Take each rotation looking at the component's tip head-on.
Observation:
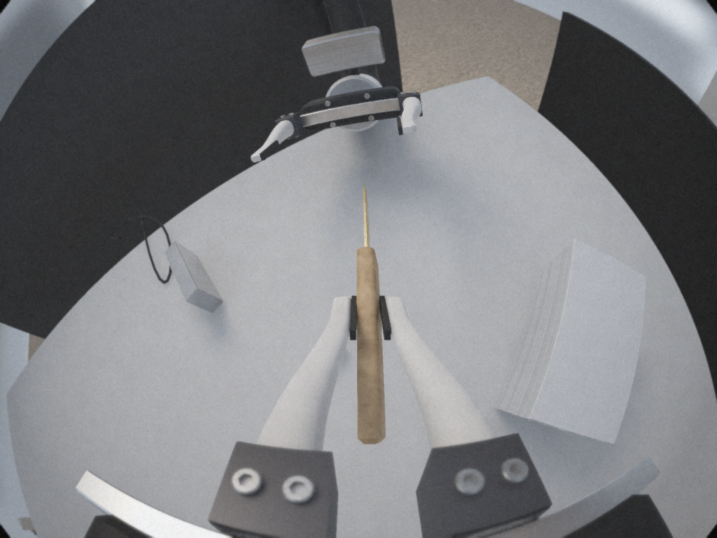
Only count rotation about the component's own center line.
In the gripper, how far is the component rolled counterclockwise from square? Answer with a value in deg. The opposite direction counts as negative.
-11
